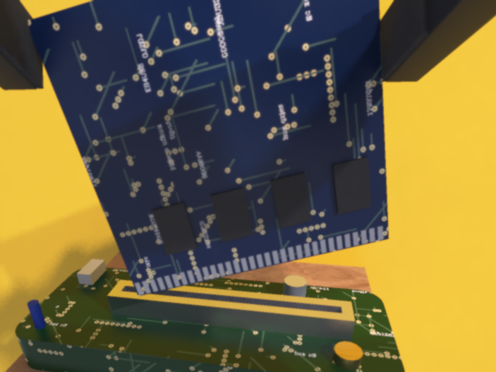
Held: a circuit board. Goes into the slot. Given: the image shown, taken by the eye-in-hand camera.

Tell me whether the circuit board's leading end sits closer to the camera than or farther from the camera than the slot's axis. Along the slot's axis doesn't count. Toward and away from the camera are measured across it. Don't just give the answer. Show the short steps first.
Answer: Leading end at (259, 267), slot at (226, 298)
Gap along the axis ≈ 15.9 mm
Pushed straight in, it lands at (257, 317)
Its miss has a component of 18.0 px closer to the camera
Scale that way ≈ 2.05 px/mm
Offset = 18.0 / 2.05 = 8.8 mm
Final answer: closer

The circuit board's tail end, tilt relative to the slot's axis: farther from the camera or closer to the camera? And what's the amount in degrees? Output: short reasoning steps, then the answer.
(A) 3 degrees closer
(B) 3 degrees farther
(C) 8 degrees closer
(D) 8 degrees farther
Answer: If it were straight, the circuit board would be seen about 60° from end-on
It's seen about 63° from end-on
Its tail end leans 63 - 60 = 3° farther from the camera, so its leading end points closer to the camera
Final answer: B

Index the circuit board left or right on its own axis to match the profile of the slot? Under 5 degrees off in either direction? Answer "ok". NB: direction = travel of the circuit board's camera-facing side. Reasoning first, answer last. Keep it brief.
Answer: Across its leading end, its midline runs from (143, 294) to (382, 239)
Matched to the slot, that would run from (149, 280) to (391, 251)
So it's rolled about 13° right
Final answer: left
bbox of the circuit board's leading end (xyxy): [142, 238, 384, 295]
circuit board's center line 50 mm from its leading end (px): (210, 46)
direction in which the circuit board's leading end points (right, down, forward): [0.24, 0.86, 0.44]
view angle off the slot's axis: 55 degrees
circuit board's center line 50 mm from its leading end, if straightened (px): (268, 36)
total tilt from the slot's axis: 13 degrees
